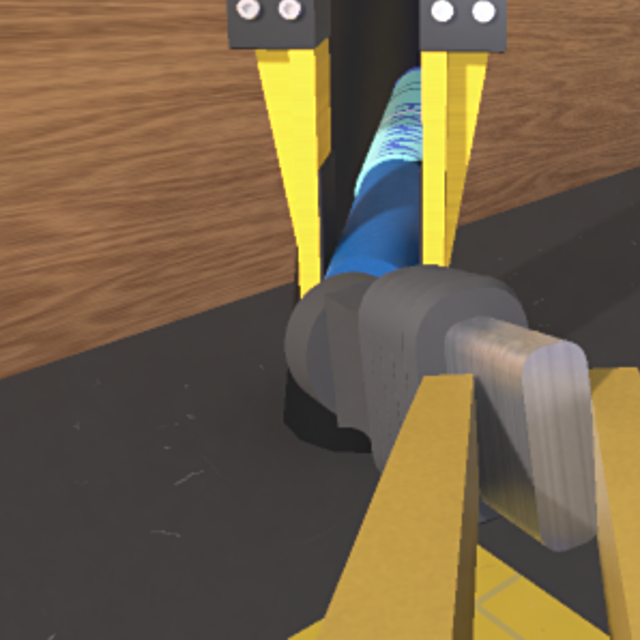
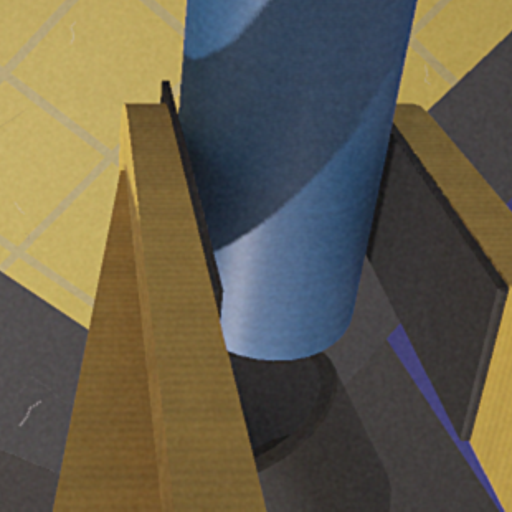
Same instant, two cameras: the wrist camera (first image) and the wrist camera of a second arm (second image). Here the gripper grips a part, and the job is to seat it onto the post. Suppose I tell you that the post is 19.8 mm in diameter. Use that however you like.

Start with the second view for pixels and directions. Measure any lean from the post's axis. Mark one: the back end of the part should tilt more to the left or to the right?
left
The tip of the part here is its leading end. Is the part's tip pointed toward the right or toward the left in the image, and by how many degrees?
Toward the left, 31.6°
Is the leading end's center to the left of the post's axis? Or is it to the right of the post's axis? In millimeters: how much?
0.6 mm left
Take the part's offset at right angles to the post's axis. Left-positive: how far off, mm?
0.6 mm
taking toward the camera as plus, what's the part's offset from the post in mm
+2.1 mm
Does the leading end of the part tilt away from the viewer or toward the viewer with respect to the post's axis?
Away
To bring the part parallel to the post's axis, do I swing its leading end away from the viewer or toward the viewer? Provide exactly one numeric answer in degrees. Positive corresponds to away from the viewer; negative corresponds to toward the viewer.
-12.5
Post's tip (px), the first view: (367,303)
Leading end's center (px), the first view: (348,337)
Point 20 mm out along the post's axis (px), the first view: (352,358)
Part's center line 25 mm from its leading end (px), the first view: (396,361)
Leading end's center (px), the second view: (236,404)
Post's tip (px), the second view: (258,286)
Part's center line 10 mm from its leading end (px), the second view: (273,478)
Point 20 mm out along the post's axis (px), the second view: (240,414)
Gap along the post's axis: 16.1 mm
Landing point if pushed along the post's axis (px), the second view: (250,299)
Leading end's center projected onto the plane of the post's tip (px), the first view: (361,294)
